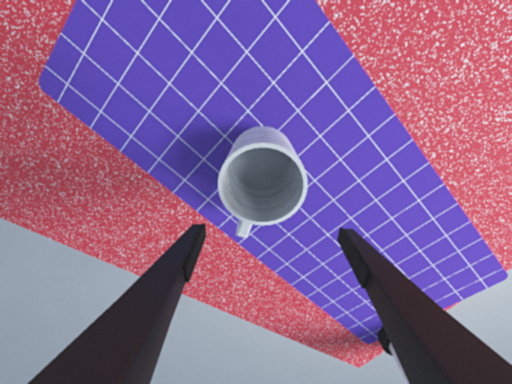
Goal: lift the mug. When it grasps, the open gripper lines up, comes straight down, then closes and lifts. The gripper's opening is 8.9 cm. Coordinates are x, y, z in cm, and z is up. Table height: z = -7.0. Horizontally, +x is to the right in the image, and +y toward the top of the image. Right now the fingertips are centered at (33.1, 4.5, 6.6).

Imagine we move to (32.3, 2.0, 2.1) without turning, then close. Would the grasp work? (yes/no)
no

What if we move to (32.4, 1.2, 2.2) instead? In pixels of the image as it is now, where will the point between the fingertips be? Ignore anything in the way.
(260, 232)

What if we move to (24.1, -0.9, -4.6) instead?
(194, 213)
